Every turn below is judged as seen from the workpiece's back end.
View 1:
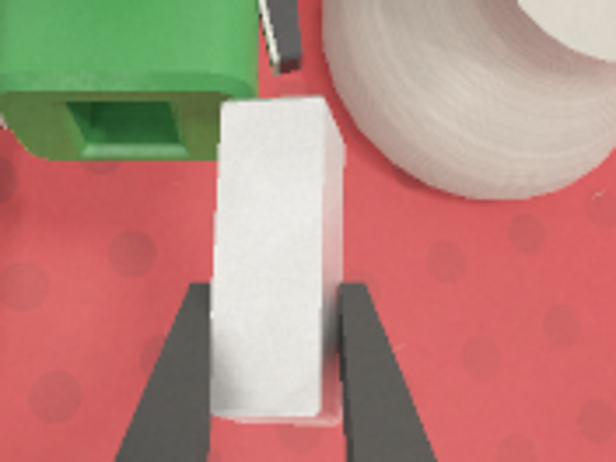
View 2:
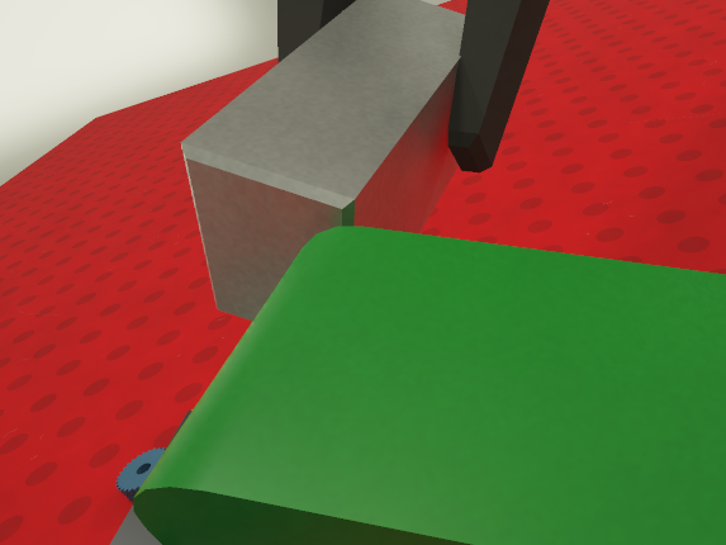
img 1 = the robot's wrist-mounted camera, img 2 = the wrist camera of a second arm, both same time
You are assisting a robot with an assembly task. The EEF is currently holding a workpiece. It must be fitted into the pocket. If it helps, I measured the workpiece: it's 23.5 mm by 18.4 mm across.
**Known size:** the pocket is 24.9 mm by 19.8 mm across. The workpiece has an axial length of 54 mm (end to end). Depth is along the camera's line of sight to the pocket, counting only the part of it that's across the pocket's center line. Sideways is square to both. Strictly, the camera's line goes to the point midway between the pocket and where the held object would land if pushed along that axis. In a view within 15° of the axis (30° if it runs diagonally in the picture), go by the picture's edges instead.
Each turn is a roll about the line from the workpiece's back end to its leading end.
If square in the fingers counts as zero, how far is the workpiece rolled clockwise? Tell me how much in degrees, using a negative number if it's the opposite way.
-12
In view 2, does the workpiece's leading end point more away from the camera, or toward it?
toward
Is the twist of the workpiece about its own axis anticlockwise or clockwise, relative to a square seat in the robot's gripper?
anticlockwise
